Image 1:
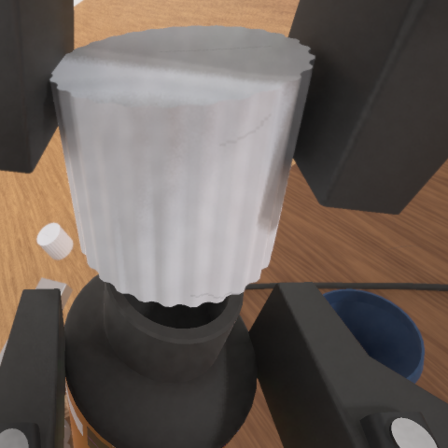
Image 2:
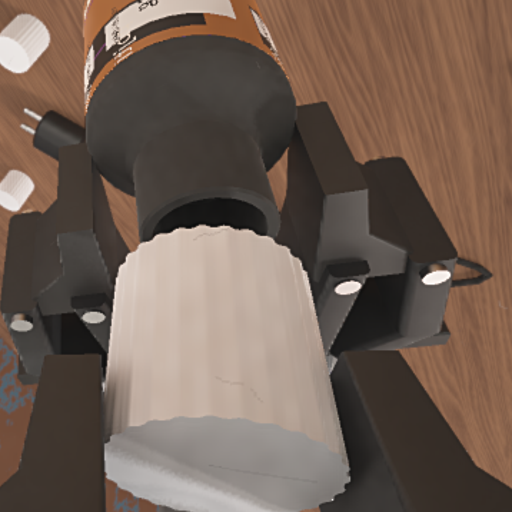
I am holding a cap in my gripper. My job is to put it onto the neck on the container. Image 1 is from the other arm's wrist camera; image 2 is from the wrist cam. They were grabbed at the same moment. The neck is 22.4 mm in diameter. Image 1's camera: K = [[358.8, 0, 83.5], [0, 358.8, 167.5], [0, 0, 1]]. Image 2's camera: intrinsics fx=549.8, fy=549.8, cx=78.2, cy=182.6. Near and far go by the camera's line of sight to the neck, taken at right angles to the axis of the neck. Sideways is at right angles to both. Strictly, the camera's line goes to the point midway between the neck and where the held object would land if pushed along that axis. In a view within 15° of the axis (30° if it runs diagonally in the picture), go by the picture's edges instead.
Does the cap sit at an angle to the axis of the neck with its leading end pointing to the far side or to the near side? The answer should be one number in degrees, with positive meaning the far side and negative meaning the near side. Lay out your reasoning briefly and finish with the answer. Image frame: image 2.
If it were straight, the cap would be seen about 59° from end-on
It's seen about 52° from end-on
Its back end leans 59 - 52 = 7° to the near side, so its leading end points to the far side
=> 7

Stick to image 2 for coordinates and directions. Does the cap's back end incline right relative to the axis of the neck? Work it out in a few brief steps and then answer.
Leading end at [208, 290]
20 mm back along its center line: [215, 424]
If it were straight, that would be at [235, 432]
The difference has a component of 17.2 px left
At about 8.42 px/mm, that's 17.2 / 8.42 = 2.0 mm
Its back end leans asin(2.0 / 20) = 6° that way, so its leading end points right
=> no

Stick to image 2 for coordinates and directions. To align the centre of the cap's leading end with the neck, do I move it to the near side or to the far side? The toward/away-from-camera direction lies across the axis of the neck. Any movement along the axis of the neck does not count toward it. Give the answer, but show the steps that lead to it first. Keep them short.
Image 2: leading end at [208, 290], neck at [209, 235]
Image 1: leading end at [170, 227], neck at [172, 274]
Let g be the gap along the axis, d the offset away from image 2's camera, and s the offset to the right in image 2
s ≈ -1.6 mm
In image 2 it looks 7.9 mm out along the axis: 0.81 g + 0.59 d + 0.01 s = 7.9
In image 1 it looks 6.4 mm out along the axis: 0.58 g - 0.73 d + 0.35 s = 6.4
Solving: g = 10.6 mm, d = -1.1 mm
=> far side
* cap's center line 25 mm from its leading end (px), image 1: [170, 61]
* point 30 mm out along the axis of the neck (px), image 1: [210, 120]
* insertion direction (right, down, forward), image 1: [0.02, 0.77, 0.64]
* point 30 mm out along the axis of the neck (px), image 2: [247, 429]
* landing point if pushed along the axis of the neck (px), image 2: [198, 232]
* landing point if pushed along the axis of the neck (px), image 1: [161, 268]

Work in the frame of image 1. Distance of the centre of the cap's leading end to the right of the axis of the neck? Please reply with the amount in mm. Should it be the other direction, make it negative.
-1.9

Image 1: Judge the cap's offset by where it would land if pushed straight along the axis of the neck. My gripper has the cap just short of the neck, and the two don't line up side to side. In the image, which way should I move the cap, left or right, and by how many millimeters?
Right, 1.9 mm
